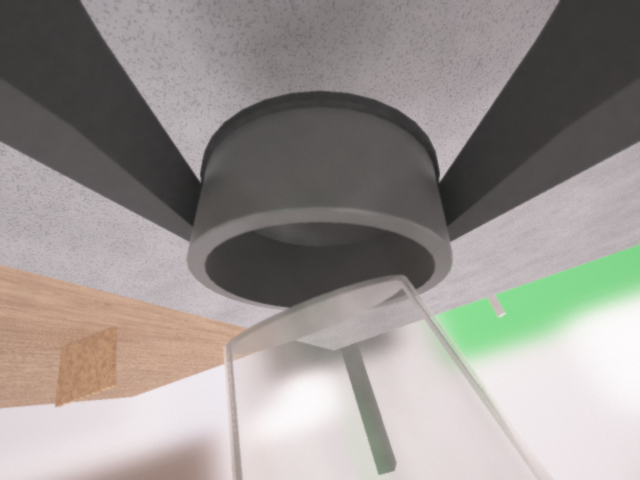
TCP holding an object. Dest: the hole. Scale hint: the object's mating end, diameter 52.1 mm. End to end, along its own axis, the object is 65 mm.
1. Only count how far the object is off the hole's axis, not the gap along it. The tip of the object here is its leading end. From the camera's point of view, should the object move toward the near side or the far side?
Toward the near side.

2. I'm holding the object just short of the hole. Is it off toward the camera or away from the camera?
It's off away from the camera.

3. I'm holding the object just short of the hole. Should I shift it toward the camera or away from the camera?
I should shift it toward the camera.

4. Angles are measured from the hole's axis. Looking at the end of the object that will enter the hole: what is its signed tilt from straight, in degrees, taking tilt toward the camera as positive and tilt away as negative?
5°

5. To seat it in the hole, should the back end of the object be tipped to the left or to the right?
left

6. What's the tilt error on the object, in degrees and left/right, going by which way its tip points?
21° left
